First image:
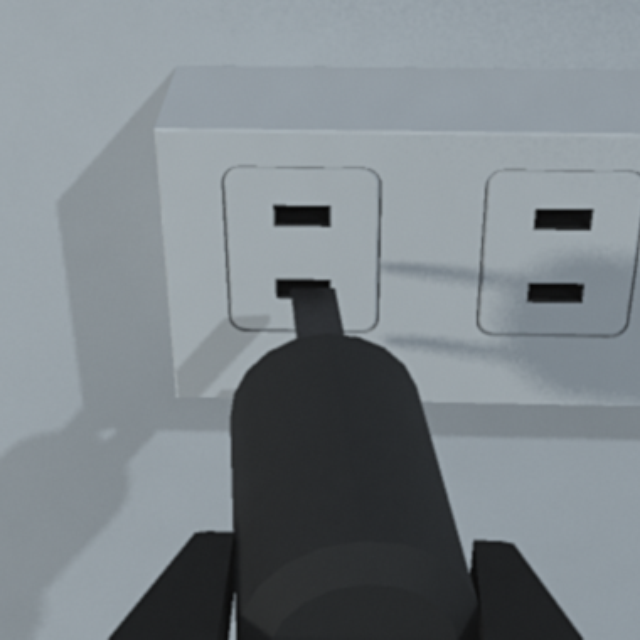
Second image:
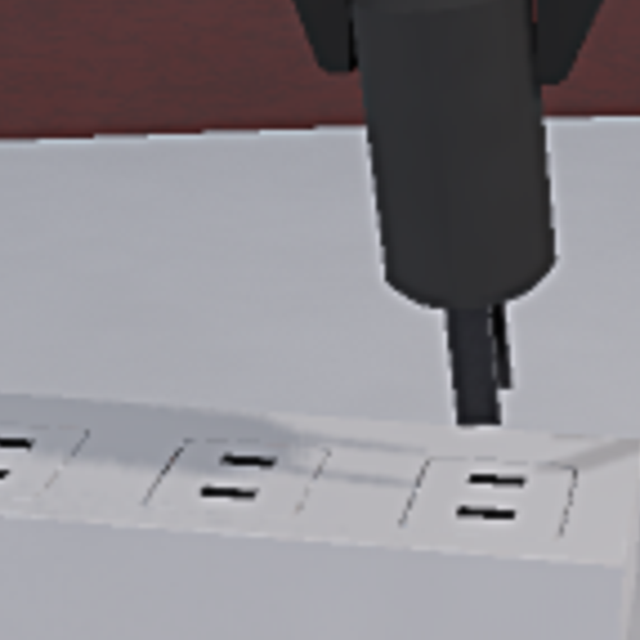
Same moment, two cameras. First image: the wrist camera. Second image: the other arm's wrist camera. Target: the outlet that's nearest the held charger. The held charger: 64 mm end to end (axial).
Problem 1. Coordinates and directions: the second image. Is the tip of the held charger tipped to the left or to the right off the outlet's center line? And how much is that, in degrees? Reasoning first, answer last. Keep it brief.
Tip at [485, 406]
50 mm back along its center line: [449, 69]
If it were straight, that would be at [498, 61]
The difference has a component of 48.1 px to the left
At about 7.36 px/mm, that's 48.1 / 7.36 = 6.5 mm
Its tail end leans asin(6.5 / 50) = 7° that way, so its tip points to the right
So: right, 7 deg

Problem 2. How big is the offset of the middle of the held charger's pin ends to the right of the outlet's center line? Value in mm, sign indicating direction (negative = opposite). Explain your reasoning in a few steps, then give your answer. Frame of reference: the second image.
Tip at [485, 406], outlet at [491, 496]
Gap along the axis ≈ 11.6 mm
Pushed straight in, it lands at [483, 479]
Its miss has a component of 8.7 px to the left
Scale that way ≈ 6.76 px/mm
Offset = 8.7 / 6.76 = 1.3 mm
So: -1.3

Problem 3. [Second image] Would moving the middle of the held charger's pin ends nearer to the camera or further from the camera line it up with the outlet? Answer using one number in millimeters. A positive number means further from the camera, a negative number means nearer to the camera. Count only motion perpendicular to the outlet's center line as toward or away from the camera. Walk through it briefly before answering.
The second image: tip at [485, 406], outlet at [491, 496]
The first image: tip at [312, 330], outlet at [302, 253]
Let g be the gap along the axis, d the offset away from the second image's camera, and s the offset to the right in the second image
s ≈ -1.3 mm
In the second image it looks 13.1 mm out along the axis: 0.92 g + 0.39 d = 13.1
In the first image it looks 11.0 mm out along the axis: 0.52 g + 0.84 d + 0.18 s = 11.0
Solving: g = 11.6 mm, d = 6.2 mm
So: -6.2

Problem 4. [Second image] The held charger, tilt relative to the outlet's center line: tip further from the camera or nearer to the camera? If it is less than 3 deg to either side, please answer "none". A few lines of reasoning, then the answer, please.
If it were straight, the held charger would be seen about 70° from end-on
It's seen about 66° from end-on
Its tail end leans 70 - 66 = 4° nearer to the camera, so its tip points further from the camera
So: further

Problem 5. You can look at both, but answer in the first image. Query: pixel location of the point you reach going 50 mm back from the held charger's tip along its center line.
[348, 564]

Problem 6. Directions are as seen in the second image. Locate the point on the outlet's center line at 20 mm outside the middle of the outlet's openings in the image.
[496, 366]

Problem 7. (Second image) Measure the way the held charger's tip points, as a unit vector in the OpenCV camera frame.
[0.13, 0.86, 0.49]

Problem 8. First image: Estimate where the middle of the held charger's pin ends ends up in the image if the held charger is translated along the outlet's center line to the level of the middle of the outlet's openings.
[316, 287]

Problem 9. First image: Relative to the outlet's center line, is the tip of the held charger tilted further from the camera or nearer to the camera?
further

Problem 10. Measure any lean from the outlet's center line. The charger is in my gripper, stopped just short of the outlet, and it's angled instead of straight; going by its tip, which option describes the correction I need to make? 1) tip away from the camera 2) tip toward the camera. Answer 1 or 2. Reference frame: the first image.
2
